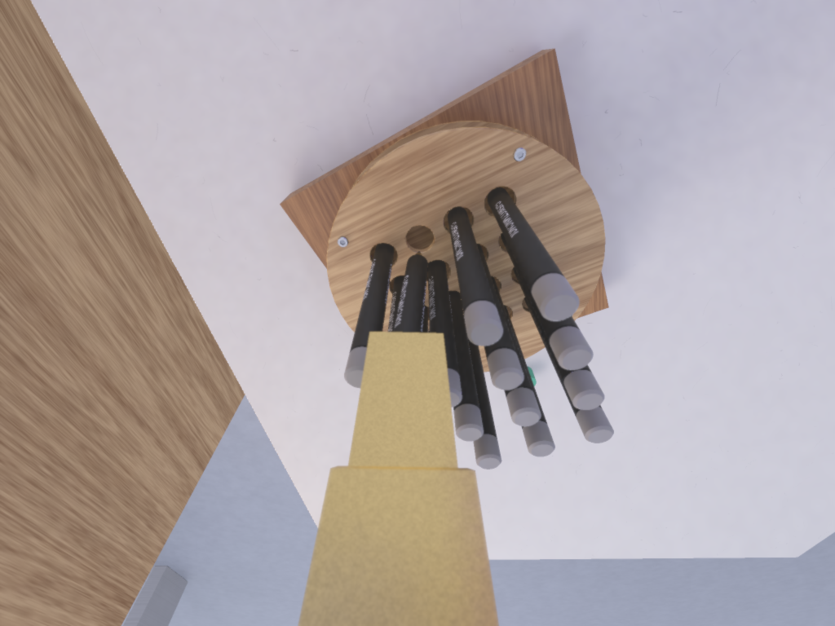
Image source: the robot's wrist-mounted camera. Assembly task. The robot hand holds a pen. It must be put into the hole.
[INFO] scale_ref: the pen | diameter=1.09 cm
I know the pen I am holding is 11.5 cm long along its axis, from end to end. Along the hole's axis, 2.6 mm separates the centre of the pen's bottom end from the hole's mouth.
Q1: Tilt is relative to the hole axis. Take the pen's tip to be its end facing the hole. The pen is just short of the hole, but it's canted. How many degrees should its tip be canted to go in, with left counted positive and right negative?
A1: +3°

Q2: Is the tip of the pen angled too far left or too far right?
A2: Too far right

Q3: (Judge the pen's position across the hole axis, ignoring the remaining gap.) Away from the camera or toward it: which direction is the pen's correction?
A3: Toward the camera.

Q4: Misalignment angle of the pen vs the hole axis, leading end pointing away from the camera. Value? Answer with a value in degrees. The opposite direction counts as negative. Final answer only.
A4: 0
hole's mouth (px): [419, 239]
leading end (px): [419, 252]
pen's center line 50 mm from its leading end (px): [412, 303]
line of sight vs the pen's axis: 26°
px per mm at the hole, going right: 1.8
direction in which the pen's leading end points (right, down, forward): [0.08, -0.59, 0.81]
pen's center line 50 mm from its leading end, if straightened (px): [418, 303]
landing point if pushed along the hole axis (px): [419, 249]
